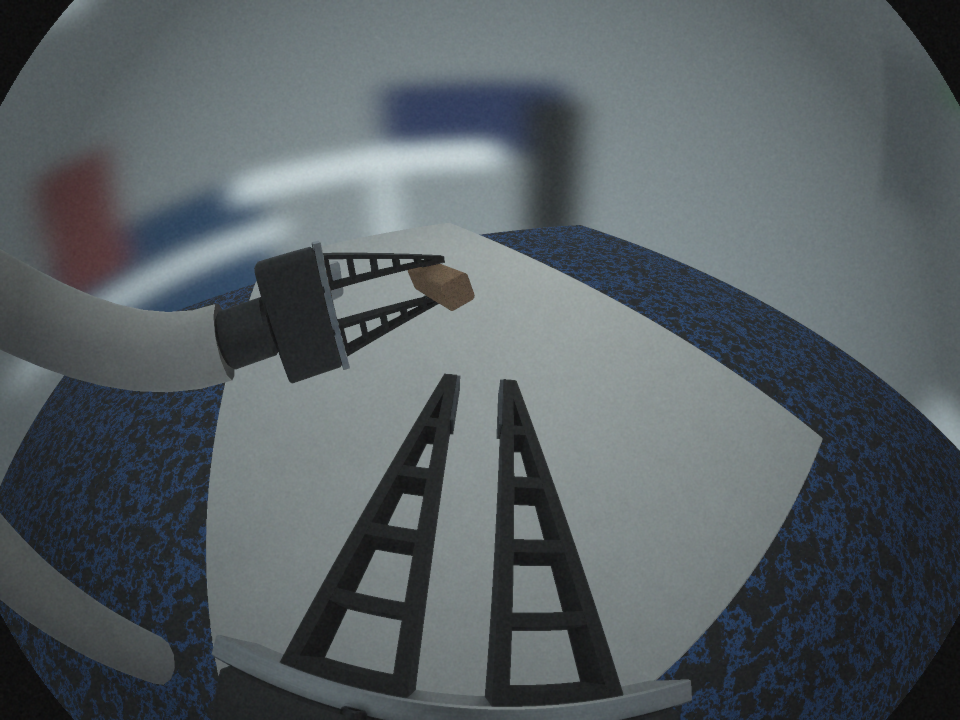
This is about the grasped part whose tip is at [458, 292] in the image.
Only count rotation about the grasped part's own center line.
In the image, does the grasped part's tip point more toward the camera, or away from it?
Toward
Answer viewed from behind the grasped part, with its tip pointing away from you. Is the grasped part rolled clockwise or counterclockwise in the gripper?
Clockwise
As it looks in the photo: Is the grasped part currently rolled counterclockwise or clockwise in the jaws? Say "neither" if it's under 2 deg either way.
Counterclockwise
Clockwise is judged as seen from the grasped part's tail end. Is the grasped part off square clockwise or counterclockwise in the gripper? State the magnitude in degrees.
15 deg clockwise
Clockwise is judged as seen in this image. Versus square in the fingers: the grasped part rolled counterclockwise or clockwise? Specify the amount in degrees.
15 deg counterclockwise
